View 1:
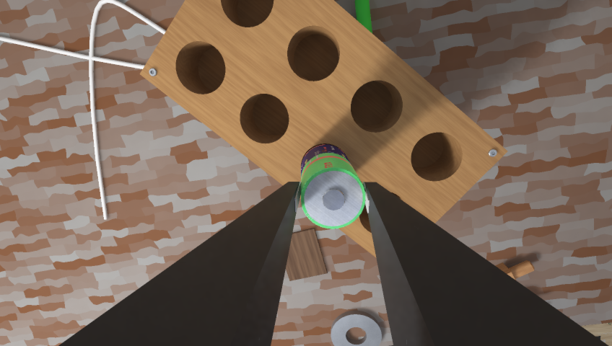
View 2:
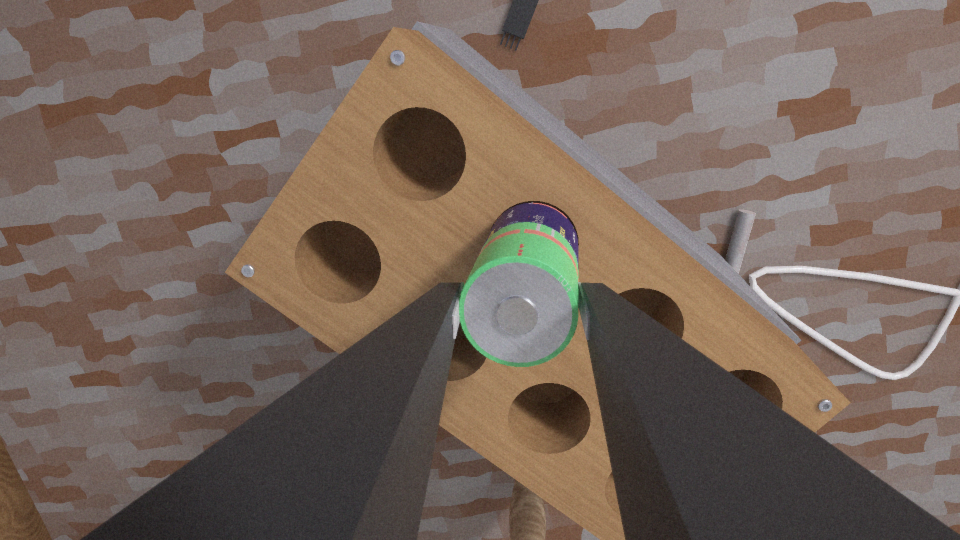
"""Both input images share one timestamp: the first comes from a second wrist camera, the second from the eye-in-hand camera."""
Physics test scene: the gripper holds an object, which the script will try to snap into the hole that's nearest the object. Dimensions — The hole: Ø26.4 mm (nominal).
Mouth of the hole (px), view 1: (325, 167)
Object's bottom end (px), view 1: (325, 168)
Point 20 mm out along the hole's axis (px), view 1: (324, 177)
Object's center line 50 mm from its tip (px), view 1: (333, 199)
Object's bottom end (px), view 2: (532, 246)
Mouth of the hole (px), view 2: (533, 245)
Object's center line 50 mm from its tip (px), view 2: (517, 314)
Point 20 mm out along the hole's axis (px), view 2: (534, 267)
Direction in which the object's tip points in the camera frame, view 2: [0.16, -0.32, 0.93]
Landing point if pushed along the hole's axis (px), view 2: (532, 245)
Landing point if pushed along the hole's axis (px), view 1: (325, 167)
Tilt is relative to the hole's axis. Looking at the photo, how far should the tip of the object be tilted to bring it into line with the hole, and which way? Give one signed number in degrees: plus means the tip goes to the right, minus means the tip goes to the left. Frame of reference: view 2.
-5°
